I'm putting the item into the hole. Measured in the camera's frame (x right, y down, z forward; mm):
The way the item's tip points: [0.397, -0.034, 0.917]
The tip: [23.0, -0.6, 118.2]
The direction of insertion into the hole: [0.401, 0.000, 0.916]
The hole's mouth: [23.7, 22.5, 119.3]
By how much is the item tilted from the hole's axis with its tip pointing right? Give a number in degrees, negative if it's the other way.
0
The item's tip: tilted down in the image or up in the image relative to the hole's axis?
up
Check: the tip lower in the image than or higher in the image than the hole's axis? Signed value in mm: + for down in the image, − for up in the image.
-23.1
